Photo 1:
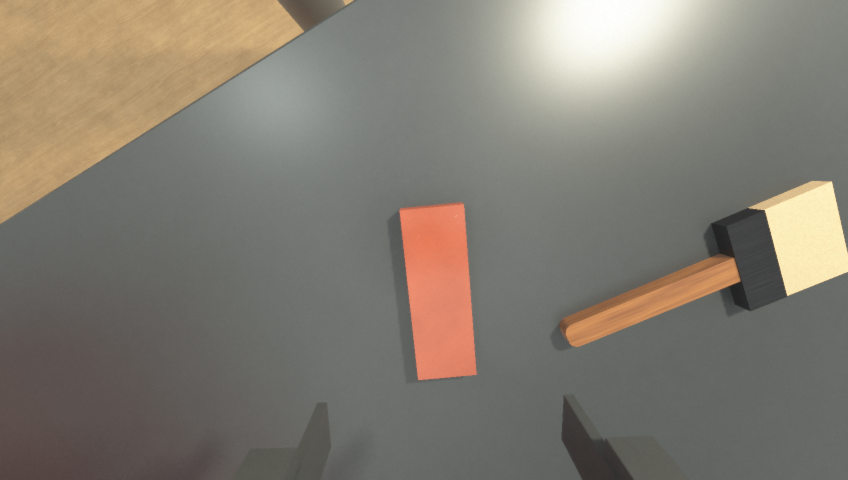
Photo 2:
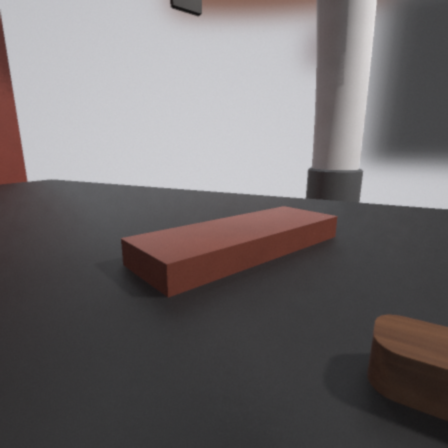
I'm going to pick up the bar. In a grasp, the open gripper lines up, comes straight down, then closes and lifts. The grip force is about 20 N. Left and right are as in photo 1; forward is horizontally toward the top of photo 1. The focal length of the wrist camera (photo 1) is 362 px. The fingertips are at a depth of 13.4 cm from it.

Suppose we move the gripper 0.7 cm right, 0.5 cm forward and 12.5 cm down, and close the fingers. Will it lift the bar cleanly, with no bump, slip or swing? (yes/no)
yes
